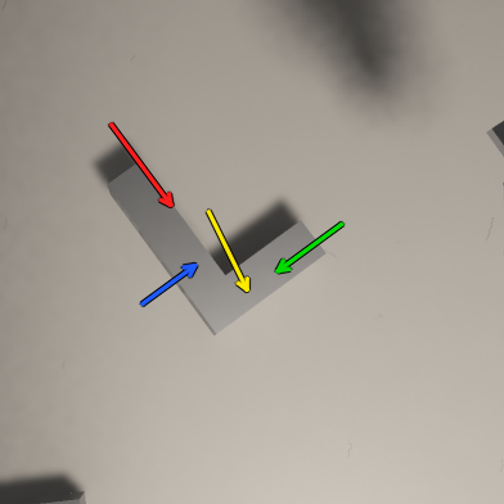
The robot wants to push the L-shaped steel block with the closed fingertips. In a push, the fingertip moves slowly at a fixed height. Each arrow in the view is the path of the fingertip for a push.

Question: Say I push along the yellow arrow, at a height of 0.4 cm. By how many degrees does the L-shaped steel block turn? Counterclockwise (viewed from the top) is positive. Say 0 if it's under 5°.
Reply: -11
